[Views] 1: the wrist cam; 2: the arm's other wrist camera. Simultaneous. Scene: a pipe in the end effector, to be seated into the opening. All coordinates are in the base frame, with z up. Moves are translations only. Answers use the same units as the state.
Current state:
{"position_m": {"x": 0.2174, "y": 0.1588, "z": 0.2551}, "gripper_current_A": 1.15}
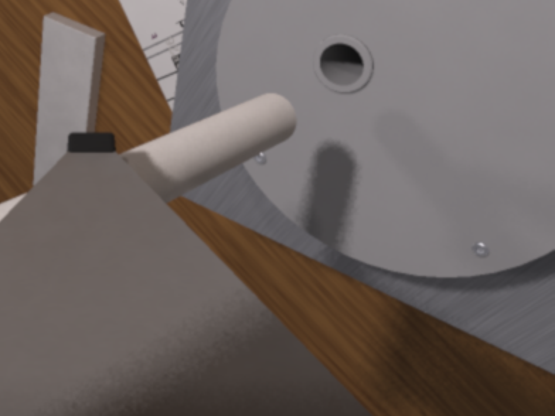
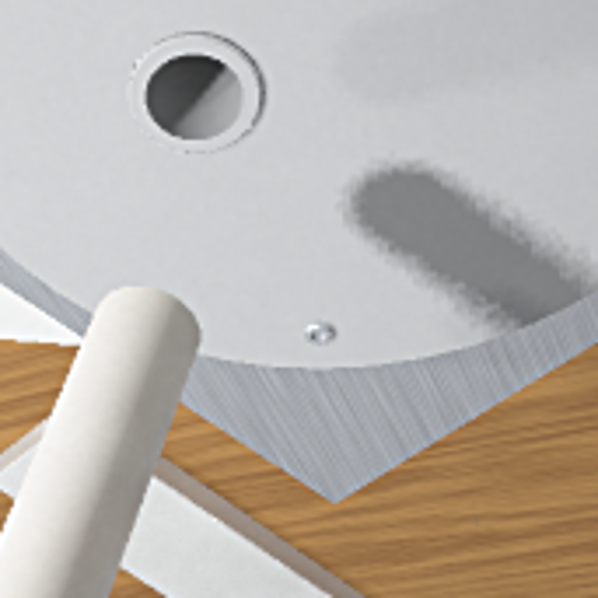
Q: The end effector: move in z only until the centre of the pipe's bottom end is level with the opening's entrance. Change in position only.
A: {"x": 0.0000, "y": 0.0000, "z": -0.0433}
